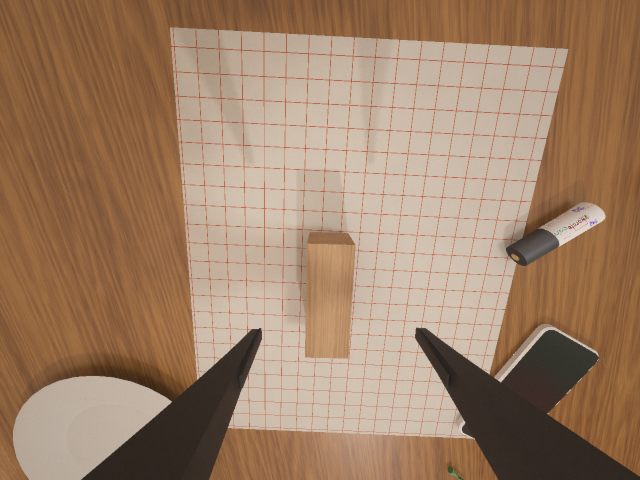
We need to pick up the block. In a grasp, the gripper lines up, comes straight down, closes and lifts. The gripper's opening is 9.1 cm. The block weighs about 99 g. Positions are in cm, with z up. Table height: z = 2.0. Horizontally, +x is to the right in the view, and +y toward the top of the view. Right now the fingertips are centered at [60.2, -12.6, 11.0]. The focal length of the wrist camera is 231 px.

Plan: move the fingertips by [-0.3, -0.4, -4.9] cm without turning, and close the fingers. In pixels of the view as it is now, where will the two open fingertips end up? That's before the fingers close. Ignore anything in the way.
[274, 300] and [387, 300]

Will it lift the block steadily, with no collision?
Yes.
